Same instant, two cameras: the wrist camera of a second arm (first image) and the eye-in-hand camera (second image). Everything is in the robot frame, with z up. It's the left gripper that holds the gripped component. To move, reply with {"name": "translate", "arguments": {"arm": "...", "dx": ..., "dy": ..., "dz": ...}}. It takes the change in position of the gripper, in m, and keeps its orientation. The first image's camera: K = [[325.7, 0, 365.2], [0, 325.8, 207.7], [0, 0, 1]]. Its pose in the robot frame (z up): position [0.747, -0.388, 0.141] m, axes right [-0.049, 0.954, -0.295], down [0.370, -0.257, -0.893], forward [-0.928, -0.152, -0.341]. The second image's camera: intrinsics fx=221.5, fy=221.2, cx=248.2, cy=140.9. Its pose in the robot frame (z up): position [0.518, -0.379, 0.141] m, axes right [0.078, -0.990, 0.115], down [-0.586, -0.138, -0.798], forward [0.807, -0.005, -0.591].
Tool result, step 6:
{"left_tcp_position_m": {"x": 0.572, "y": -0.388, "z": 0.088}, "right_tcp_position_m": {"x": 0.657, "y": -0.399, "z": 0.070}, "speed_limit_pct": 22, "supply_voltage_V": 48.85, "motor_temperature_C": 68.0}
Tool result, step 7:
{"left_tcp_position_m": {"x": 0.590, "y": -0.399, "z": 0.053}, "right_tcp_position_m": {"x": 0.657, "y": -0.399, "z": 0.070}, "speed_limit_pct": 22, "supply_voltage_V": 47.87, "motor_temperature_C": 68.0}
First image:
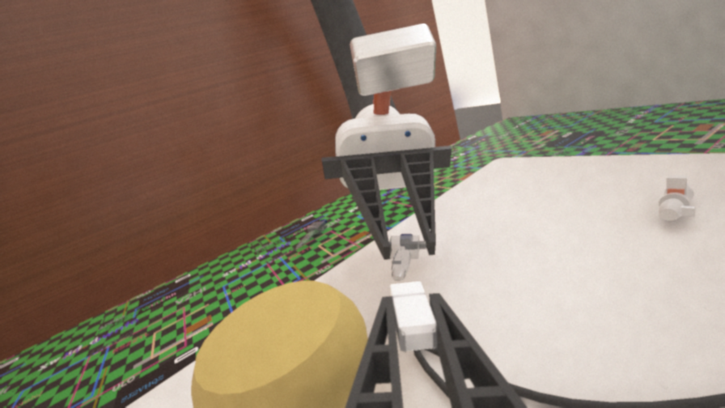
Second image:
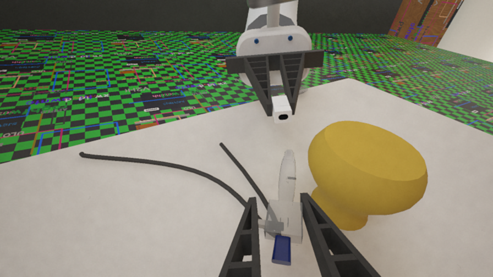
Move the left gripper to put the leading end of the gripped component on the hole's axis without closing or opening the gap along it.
{"name": "translate", "arguments": {"arm": "left", "dx": 0.000, "dy": 0.002, "dz": 0.009}}
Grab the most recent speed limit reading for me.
22%
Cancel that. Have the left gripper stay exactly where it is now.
{"name": "translate", "arguments": {"arm": "left", "dx": 0.000, "dy": 0.000, "dz": 0.000}}
